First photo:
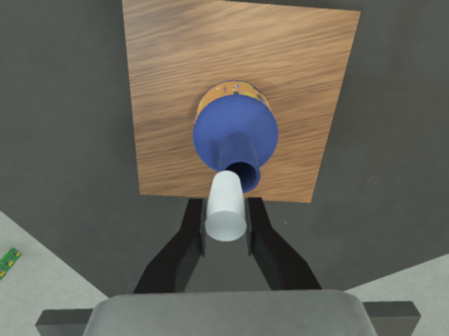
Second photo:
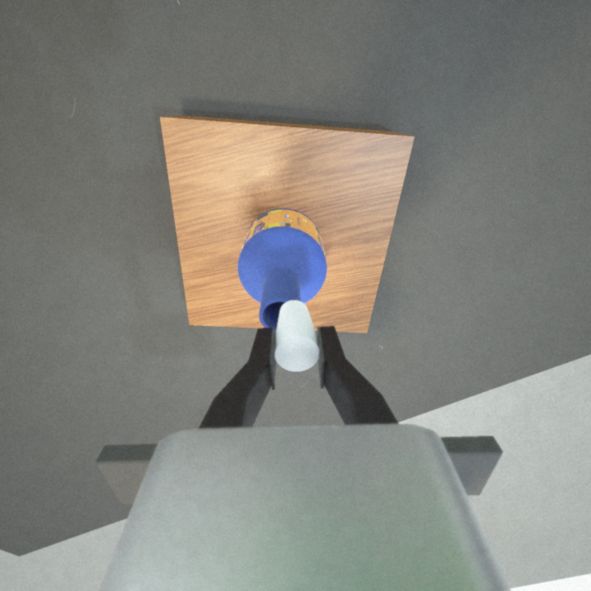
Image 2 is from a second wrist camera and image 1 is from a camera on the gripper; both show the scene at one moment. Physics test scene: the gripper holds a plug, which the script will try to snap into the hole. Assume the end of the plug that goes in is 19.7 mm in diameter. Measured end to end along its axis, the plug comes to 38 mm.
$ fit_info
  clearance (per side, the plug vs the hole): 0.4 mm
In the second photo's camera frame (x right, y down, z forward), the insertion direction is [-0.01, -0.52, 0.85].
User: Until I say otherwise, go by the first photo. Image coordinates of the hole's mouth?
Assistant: x=239, y=176

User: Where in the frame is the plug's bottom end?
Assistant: x=226, y=181

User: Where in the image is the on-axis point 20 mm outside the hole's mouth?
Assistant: x=242, y=195

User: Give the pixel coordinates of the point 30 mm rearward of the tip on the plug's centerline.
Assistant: x=225, y=215

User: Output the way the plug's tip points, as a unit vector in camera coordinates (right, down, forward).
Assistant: [0.02, -0.55, 0.84]

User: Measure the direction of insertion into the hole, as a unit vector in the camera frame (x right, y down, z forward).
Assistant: [-0.01, -0.49, 0.87]

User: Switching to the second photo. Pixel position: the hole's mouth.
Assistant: x=280, y=316

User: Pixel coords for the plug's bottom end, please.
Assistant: x=294, y=312

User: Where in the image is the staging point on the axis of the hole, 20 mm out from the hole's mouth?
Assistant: x=279, y=338

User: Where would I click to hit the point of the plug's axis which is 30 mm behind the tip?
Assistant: x=296, y=344

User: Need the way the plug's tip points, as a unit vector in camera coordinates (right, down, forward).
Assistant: [-0.04, -0.47, 0.88]

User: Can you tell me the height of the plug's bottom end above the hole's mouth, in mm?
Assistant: 0.7 mm

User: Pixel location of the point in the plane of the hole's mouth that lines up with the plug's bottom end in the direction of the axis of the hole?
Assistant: x=294, y=311

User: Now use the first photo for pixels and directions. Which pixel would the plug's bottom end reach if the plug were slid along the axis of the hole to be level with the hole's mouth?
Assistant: x=226, y=181

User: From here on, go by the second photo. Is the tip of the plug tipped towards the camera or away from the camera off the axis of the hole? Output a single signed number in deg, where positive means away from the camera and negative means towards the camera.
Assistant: 4

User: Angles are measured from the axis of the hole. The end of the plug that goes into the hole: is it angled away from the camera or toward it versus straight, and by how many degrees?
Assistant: Away from the camera, 4°

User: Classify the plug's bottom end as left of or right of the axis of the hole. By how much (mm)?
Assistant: right, 8.0 mm

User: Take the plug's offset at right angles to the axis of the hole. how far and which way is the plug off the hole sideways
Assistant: 8.0 mm right

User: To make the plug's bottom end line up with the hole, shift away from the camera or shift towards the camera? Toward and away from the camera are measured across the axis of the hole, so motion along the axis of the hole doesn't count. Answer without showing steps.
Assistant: away

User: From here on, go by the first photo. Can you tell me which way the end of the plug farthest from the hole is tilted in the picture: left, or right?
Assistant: Left
